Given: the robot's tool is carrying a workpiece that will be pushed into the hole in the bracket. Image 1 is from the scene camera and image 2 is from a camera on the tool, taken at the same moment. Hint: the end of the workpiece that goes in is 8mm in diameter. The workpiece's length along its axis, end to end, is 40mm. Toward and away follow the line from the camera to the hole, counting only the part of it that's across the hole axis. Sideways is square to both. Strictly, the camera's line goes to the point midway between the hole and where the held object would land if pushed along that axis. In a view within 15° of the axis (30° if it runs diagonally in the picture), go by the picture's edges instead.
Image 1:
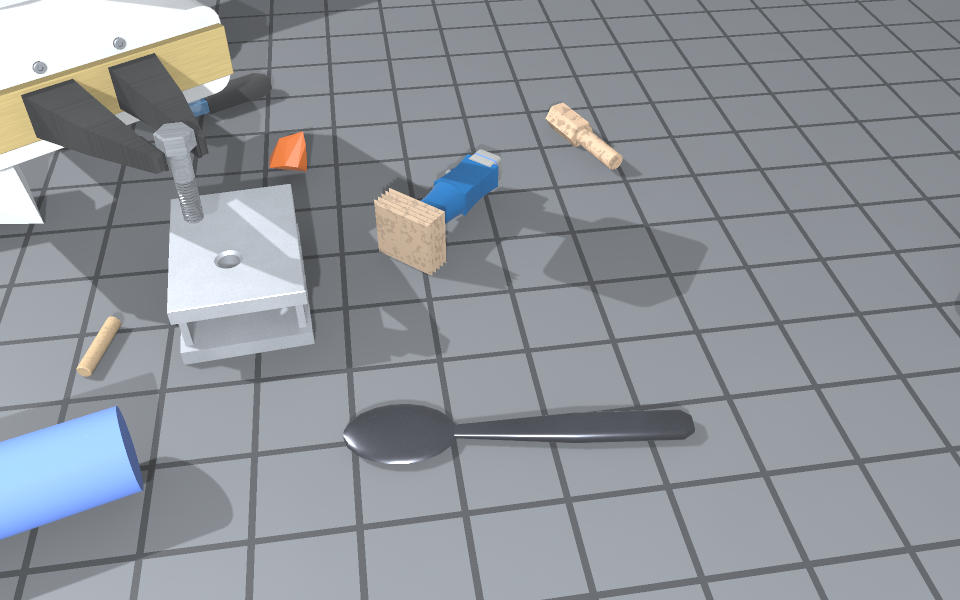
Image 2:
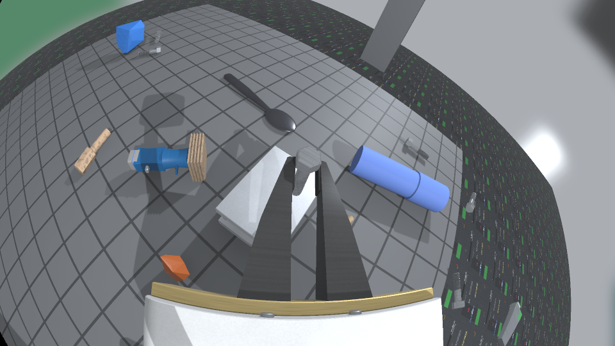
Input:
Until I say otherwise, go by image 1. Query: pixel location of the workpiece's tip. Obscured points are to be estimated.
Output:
(194, 218)
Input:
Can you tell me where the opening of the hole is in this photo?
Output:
(228, 259)
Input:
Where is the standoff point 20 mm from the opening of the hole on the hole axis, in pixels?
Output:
(218, 220)
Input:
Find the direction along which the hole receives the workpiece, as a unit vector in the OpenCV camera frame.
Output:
[-0.01, 0.73, 0.69]
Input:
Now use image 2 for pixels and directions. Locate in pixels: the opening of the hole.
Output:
(286, 184)
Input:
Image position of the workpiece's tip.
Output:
(295, 190)
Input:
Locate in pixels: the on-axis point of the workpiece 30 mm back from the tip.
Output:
(305, 165)
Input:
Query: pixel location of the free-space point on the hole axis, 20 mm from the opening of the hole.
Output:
(291, 169)
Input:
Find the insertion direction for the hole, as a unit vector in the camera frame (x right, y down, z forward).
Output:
[-0.29, 0.56, 0.78]
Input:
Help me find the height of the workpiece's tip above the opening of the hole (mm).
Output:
15.6 mm
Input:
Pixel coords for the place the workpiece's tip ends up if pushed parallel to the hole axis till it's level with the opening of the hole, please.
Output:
(290, 201)
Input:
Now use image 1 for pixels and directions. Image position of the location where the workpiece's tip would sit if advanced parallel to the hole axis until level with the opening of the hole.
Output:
(202, 248)
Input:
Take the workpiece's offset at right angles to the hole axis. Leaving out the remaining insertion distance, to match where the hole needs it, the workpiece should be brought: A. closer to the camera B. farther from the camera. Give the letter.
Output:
A
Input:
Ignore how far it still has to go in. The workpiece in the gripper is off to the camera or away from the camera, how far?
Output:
Away from the camera, 10.7 mm.
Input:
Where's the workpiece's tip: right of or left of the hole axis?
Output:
Left
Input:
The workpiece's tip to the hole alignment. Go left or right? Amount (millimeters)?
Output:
Right, 8.7 mm
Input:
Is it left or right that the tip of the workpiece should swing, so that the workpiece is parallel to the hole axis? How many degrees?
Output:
Right, 1 deg
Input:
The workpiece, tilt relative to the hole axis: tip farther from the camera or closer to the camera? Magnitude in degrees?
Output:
Closer, 2 deg
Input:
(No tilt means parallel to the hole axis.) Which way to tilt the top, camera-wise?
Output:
Toward the camera.
